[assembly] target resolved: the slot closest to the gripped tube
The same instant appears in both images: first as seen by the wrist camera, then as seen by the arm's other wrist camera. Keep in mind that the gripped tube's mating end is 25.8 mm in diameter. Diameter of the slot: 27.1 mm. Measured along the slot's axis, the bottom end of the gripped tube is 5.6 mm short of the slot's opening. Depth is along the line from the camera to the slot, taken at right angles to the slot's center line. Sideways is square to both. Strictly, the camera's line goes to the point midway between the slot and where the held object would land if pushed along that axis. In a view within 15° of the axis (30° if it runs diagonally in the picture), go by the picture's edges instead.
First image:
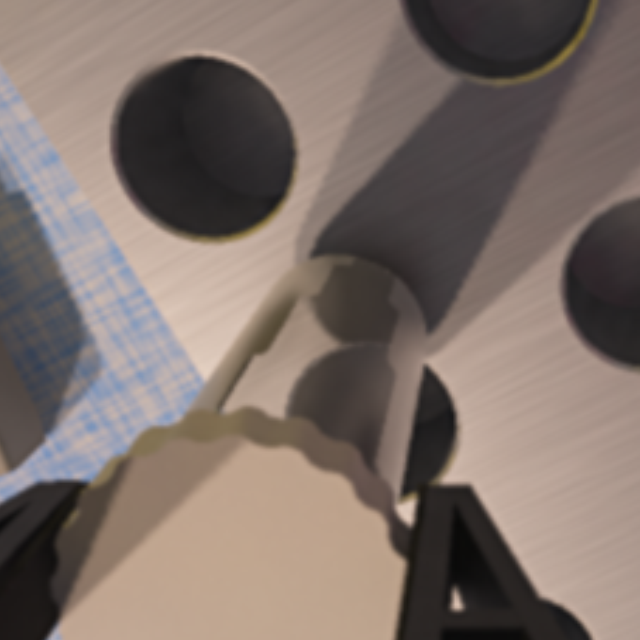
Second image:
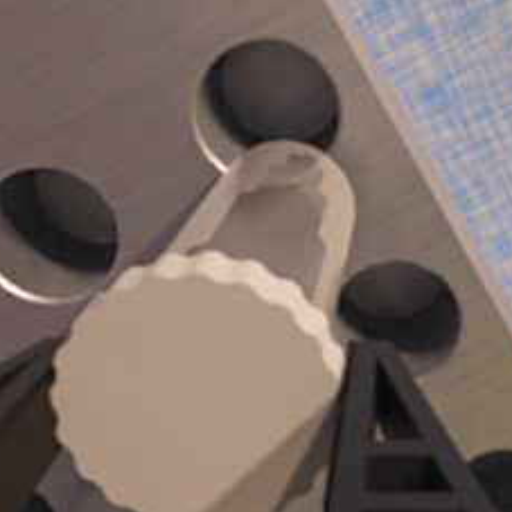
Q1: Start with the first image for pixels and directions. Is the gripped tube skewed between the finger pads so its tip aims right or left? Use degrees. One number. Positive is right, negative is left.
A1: 0

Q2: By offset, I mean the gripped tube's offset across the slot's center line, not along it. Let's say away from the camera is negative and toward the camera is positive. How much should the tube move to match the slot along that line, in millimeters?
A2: -13.6 mm

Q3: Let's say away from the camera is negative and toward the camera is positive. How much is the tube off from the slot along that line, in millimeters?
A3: +13.6 mm
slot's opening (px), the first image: [373, 426]
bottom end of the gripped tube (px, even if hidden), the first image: [342, 336]
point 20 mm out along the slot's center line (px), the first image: [353, 476]
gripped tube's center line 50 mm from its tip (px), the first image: [287, 468]
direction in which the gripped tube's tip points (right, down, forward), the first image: [0.00, -0.34, 0.94]
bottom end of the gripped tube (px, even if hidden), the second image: [286, 206]
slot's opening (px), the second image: [267, 113]
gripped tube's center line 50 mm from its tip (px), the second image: [242, 306]
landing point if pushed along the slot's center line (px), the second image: [288, 198]
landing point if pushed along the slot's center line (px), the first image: [348, 326]
